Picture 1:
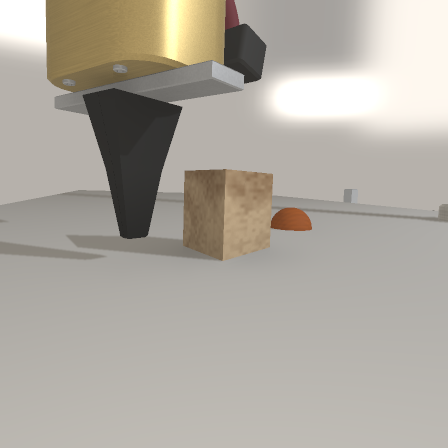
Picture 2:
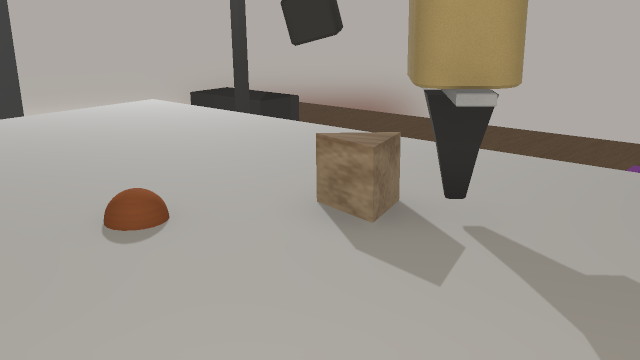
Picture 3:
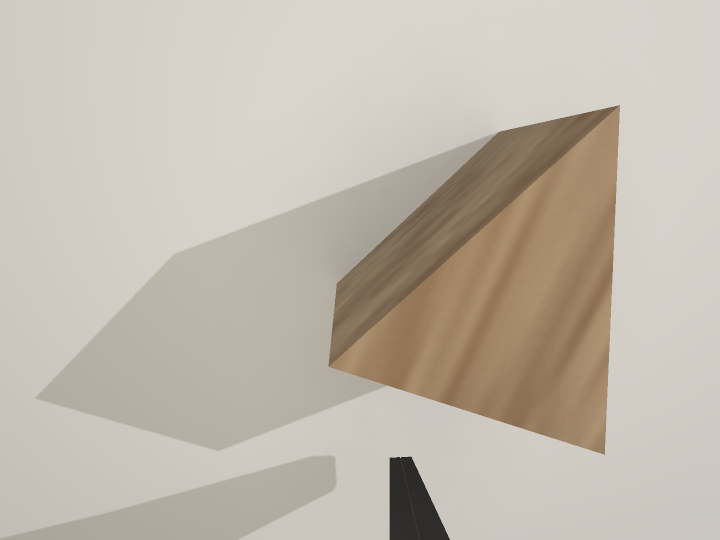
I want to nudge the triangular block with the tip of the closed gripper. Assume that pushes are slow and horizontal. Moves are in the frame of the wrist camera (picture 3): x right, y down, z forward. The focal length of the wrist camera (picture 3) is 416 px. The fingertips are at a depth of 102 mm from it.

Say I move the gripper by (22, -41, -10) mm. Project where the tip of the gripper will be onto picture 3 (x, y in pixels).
(502, 313)

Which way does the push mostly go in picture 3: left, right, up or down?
up

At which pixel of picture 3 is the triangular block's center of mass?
(471, 280)

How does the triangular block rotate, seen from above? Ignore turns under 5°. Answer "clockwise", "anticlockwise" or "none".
anticlockwise
